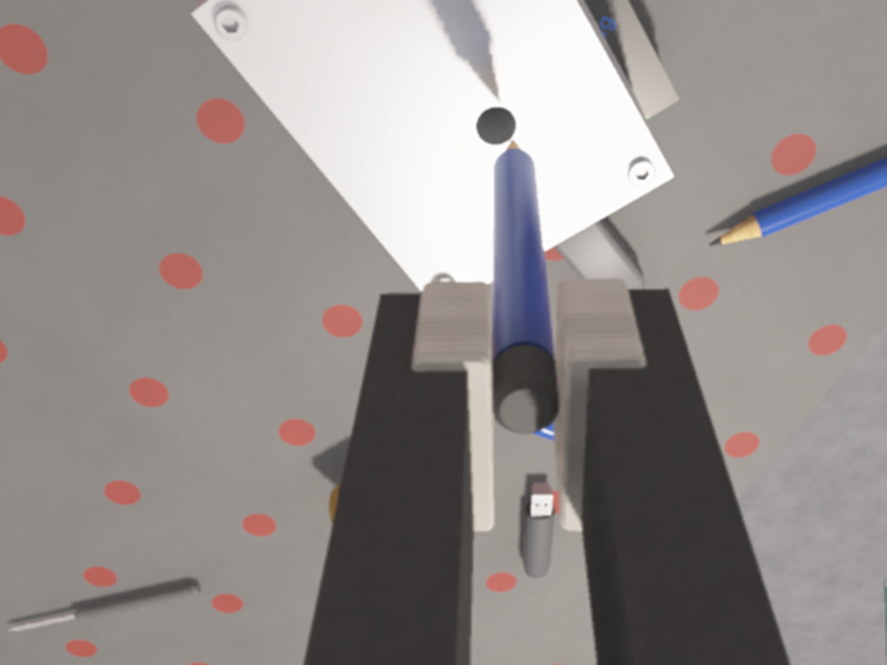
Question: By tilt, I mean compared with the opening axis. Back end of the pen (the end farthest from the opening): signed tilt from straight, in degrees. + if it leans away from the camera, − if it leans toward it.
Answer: -6°
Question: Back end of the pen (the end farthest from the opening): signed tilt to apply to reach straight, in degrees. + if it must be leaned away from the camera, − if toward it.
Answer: 6°
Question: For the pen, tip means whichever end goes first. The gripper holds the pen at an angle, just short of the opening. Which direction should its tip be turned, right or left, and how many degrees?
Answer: Left, 3 degrees
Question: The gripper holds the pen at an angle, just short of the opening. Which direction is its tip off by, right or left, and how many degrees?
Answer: Right, 3 degrees
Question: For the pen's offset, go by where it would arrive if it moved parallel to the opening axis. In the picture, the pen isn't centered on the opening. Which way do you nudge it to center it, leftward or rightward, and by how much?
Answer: Leftward, 2.9 mm
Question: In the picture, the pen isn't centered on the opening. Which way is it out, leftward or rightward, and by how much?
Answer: Rightward, 2.9 mm
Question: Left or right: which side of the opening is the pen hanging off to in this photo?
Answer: right
